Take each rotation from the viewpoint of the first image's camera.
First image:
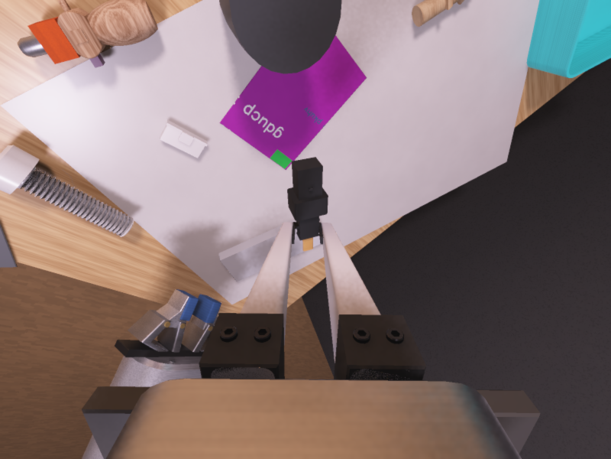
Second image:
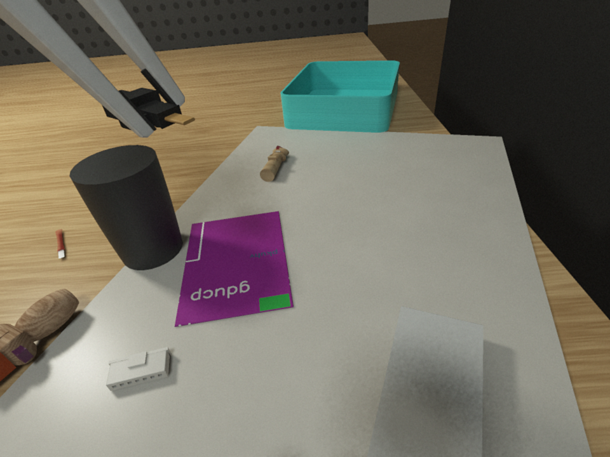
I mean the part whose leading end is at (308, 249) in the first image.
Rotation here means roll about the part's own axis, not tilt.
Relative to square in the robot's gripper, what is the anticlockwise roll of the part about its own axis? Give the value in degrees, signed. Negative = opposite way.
+19
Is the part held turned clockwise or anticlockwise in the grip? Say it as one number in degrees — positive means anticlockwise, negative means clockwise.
+19
